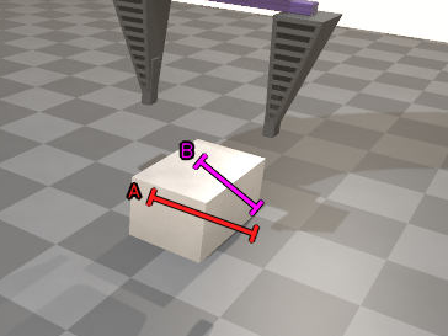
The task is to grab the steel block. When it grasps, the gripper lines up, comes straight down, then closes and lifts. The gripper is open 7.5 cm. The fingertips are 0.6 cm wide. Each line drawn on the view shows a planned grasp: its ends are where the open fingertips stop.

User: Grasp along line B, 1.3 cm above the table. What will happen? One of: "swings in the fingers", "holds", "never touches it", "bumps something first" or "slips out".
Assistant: slips out
